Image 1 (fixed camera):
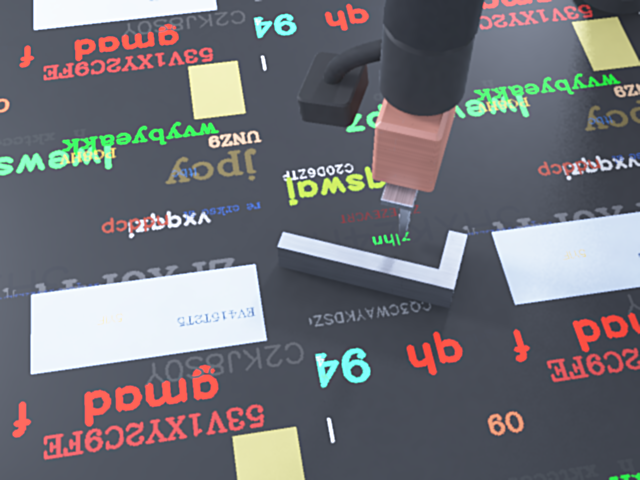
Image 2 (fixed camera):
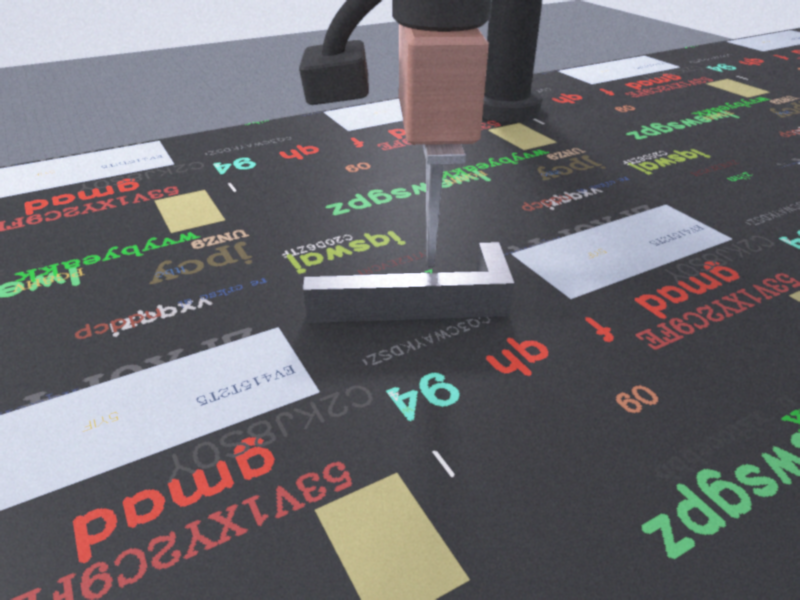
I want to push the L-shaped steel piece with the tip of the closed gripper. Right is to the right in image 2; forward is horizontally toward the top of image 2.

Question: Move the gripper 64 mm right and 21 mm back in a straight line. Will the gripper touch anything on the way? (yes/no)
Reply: yes
